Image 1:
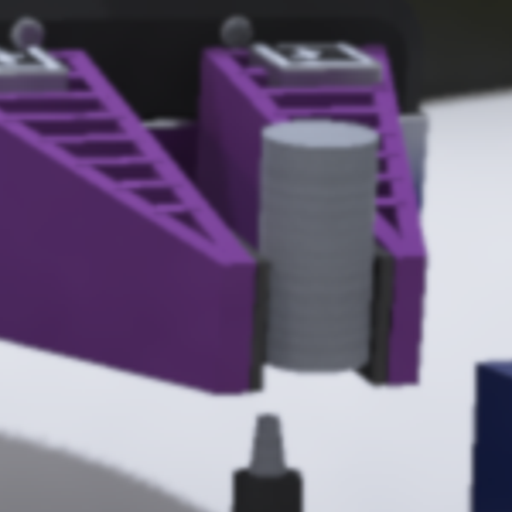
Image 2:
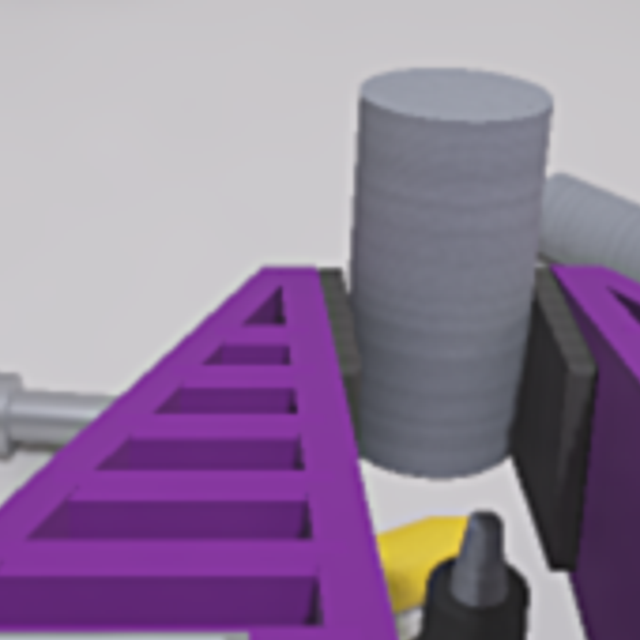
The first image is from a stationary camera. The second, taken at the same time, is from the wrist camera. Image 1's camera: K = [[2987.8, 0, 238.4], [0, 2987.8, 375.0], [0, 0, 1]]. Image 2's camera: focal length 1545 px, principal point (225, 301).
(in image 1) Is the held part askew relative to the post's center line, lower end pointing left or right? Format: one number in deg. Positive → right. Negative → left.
-1
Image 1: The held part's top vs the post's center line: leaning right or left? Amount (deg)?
Right, 1°
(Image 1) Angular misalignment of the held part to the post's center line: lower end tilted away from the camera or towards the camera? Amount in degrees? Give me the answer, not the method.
Away, 8°
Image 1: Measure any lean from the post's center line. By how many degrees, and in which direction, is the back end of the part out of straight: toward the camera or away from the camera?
8°, toward the camera
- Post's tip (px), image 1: (268, 415)
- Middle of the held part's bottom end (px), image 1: (312, 358)
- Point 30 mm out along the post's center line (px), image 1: (270, 191)
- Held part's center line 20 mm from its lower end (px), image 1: (317, 211)
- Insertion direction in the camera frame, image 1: [-0.01, 0.99, 0.17]
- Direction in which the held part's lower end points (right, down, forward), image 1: [-0.03, 0.95, 0.30]
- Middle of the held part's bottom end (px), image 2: (426, 436)
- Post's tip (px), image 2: (485, 520)
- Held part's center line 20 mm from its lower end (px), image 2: (445, 218)
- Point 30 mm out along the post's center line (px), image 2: (519, 218)
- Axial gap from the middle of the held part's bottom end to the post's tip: 0.78 cm
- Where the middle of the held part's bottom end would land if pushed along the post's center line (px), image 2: (420, 508)
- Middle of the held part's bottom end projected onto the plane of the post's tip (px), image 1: (311, 415)
